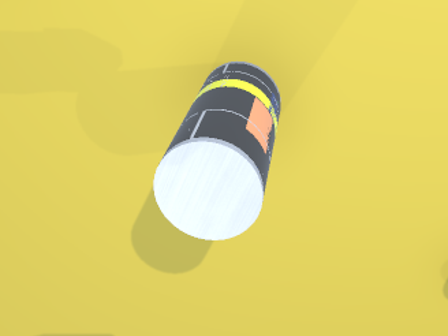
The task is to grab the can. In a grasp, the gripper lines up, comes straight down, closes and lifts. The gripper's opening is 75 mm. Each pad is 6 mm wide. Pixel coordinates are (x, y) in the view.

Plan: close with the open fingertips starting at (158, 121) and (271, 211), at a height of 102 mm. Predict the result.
It's held firmly, and lifts cleanly.
